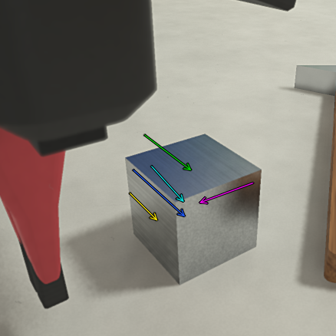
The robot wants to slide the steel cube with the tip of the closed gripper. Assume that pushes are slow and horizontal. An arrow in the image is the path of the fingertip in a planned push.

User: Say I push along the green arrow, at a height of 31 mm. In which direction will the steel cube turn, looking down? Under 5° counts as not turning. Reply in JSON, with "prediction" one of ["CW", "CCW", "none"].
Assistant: {"prediction": "CW"}
